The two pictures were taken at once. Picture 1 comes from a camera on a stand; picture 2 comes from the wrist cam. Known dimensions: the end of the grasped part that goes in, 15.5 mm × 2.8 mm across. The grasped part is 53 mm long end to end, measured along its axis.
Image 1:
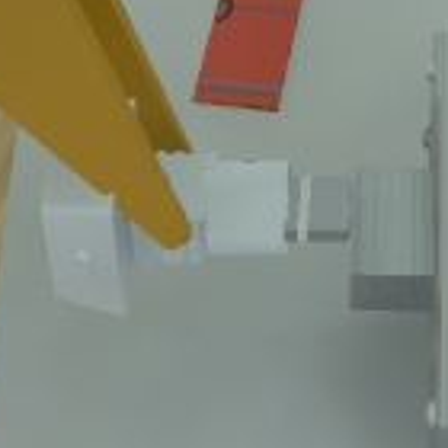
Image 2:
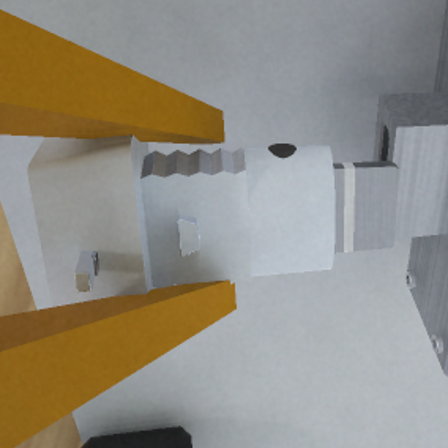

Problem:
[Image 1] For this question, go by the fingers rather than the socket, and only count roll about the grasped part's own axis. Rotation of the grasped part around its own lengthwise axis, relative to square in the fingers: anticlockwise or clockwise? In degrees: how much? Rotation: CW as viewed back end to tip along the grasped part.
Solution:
24 degrees clockwise

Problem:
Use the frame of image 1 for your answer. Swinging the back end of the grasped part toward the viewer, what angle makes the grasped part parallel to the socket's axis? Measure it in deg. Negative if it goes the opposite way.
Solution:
1

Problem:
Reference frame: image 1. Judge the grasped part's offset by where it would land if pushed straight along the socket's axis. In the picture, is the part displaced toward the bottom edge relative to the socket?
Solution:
No

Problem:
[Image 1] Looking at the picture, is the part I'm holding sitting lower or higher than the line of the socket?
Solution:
higher

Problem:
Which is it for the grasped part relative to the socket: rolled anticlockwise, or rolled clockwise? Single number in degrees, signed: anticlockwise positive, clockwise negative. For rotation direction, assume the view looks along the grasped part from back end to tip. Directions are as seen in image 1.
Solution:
13

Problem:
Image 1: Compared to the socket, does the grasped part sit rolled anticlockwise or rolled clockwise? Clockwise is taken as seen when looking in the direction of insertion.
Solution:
anticlockwise

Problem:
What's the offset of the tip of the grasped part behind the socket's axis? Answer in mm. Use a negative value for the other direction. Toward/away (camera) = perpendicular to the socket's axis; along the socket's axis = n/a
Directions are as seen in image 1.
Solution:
-8.7

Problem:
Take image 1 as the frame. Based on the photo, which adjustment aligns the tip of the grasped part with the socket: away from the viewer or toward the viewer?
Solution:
away
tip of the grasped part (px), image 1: (350, 208)
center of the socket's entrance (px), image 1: (352, 237)
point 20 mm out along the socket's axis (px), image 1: (244, 236)
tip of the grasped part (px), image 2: (394, 204)
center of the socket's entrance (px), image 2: (381, 168)
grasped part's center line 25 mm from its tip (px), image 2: (246, 214)
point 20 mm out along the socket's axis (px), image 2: (271, 176)
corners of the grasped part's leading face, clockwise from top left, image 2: (394, 162), (398, 167), (394, 246), (390, 239)
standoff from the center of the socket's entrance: 0.3 mm
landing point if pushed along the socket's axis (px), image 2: (395, 204)
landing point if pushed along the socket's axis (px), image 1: (351, 208)

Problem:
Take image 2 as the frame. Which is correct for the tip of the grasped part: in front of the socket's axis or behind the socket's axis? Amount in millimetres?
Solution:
7.8 mm in front

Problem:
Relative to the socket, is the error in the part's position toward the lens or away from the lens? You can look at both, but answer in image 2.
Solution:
Toward the lens
